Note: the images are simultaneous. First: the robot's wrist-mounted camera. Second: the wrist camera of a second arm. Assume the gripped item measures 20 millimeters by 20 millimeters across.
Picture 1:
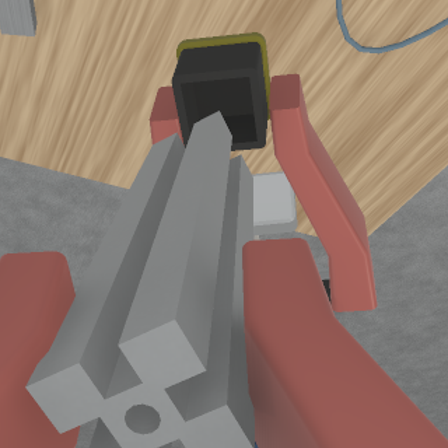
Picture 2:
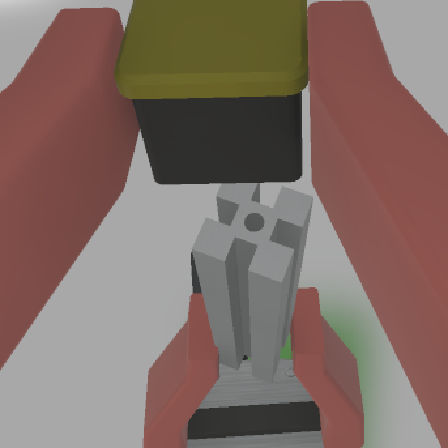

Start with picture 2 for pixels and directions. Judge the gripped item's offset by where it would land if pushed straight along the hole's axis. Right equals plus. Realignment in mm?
-2 mm
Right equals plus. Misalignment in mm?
2 mm
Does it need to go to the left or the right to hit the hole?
left
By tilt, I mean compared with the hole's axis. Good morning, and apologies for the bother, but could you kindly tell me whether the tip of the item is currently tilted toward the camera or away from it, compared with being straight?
Toward
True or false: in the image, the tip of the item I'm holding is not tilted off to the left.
True
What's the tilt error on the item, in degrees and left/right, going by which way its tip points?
2° right
